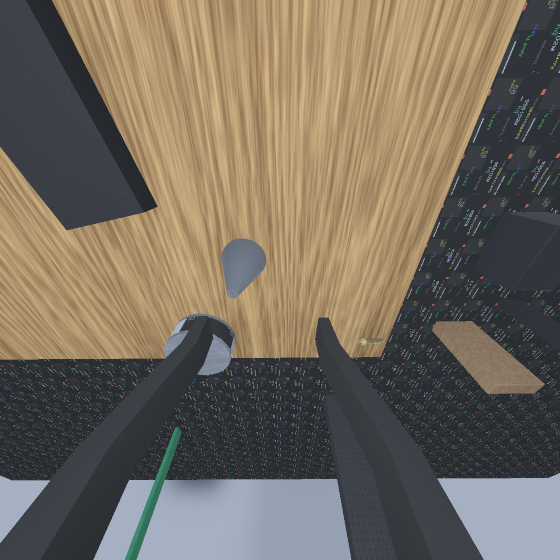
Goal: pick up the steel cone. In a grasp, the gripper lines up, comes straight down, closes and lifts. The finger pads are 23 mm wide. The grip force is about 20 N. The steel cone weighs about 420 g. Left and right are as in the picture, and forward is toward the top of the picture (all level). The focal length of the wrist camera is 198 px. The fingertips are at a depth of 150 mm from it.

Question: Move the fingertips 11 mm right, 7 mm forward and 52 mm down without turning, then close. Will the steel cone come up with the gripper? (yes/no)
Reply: no

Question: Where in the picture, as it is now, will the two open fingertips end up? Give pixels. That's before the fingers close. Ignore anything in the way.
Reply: [237, 282] and [320, 283]

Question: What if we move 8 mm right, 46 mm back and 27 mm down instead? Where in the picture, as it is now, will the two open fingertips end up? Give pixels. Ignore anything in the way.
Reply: [235, 340] and [315, 341]

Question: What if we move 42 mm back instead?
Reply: [219, 362] and [311, 363]

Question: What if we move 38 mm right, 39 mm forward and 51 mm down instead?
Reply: [263, 252] and [355, 254]

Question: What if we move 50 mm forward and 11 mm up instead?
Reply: [189, 278] and [328, 280]

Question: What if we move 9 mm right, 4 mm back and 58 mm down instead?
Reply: [236, 288] and [315, 290]

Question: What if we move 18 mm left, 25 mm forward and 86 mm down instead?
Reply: [213, 250] and [289, 251]

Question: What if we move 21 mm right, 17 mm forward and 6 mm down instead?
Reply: [238, 305] and [346, 306]

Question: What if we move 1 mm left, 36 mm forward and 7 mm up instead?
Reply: [196, 294] and [322, 296]
